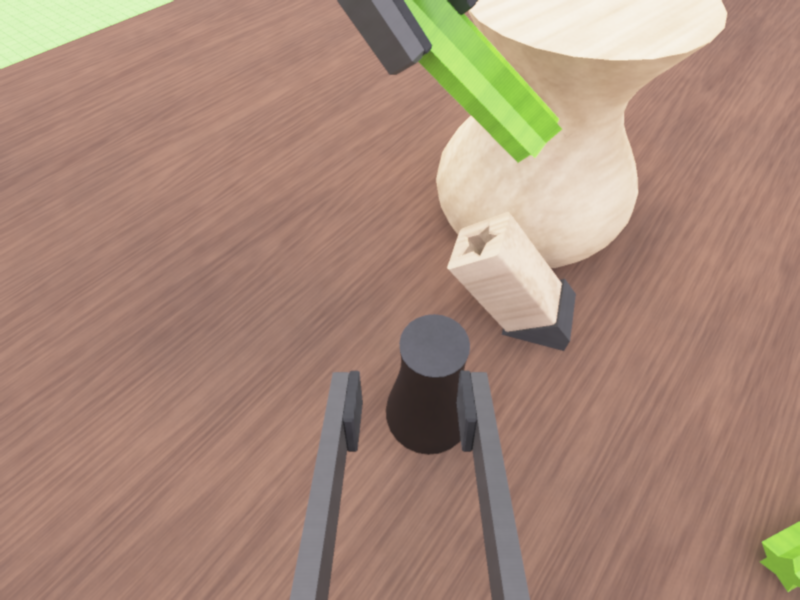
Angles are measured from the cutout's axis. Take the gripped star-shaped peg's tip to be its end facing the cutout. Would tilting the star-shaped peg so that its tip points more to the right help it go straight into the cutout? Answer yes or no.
no
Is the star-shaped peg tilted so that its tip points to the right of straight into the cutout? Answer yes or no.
yes
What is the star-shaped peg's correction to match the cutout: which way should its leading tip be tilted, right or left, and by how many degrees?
Left, 9 degrees
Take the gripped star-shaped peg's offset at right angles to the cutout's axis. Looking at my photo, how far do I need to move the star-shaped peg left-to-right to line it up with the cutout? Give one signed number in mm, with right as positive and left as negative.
-30.9 mm
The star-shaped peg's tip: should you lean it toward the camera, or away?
away
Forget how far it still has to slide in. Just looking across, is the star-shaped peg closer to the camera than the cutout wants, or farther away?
closer
